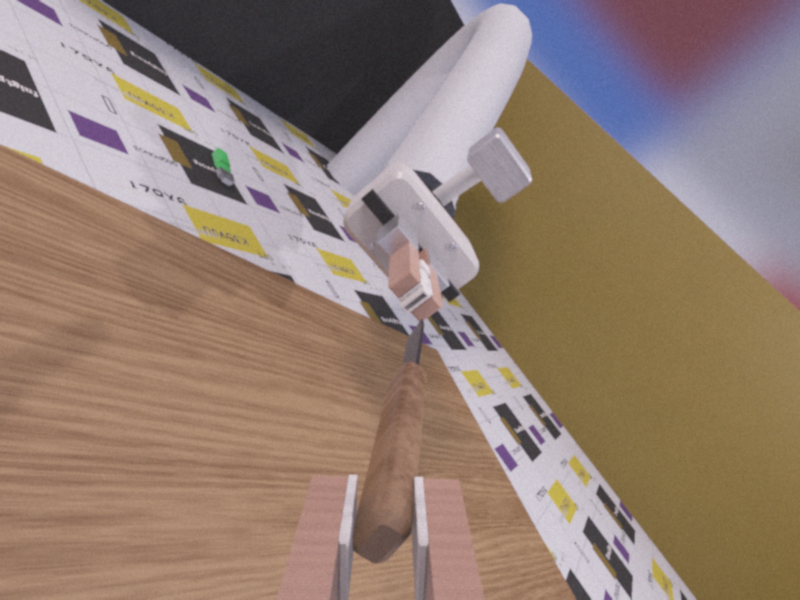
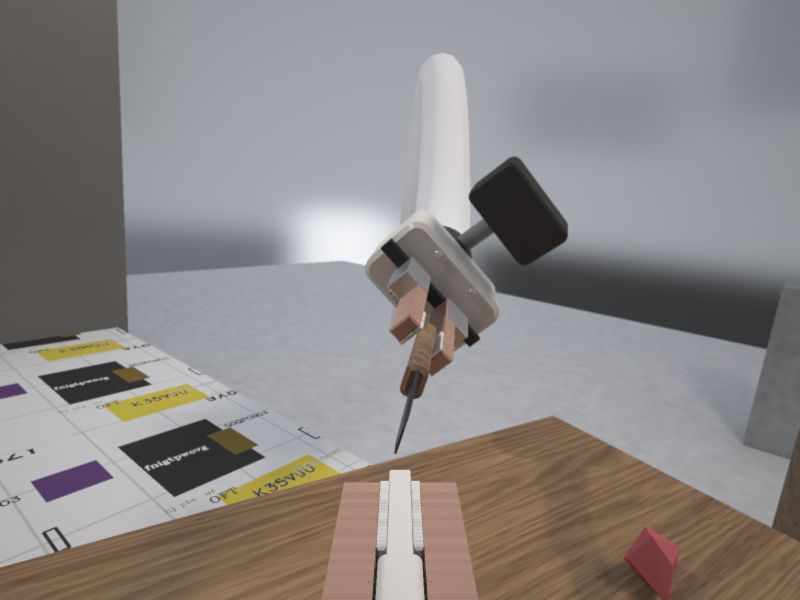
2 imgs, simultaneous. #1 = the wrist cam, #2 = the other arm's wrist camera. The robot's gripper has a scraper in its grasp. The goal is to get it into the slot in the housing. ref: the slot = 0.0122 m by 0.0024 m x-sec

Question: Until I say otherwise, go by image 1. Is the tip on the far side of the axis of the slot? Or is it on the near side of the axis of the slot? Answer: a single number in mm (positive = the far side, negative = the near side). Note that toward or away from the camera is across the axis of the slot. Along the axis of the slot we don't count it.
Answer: 0.1

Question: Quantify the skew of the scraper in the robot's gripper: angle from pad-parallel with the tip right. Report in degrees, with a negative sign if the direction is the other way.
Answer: 6

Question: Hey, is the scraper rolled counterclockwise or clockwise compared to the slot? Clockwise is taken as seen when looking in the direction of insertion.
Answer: Counterclockwise

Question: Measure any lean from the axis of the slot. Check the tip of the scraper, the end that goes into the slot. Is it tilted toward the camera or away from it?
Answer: Away from it

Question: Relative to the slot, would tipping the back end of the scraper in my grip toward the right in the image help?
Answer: Yes

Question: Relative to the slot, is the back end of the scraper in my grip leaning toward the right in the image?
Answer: No

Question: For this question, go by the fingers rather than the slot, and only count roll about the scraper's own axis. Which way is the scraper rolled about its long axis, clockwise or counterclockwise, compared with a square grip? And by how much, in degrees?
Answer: Clockwise, 31°
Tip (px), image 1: (416, 326)
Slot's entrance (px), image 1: (415, 301)
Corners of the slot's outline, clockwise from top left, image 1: (403, 307), (423, 292), (426, 296), (406, 310)
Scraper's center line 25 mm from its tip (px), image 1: (412, 350)
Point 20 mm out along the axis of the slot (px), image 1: (416, 319)
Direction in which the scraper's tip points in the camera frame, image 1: [0.10, -0.32, 0.94]
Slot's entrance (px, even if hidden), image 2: (400, 496)
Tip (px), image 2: (399, 441)
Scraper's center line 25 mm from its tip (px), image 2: (408, 406)
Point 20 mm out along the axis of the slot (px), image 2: (400, 452)
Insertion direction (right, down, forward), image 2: [0.00, 0.22, -0.98]
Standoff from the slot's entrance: 26.5 mm
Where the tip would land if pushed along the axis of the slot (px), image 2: (399, 496)
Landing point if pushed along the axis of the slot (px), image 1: (415, 302)

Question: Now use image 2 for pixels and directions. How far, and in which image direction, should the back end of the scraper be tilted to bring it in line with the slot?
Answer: 7° to the left

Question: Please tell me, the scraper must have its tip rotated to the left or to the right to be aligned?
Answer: To the right.
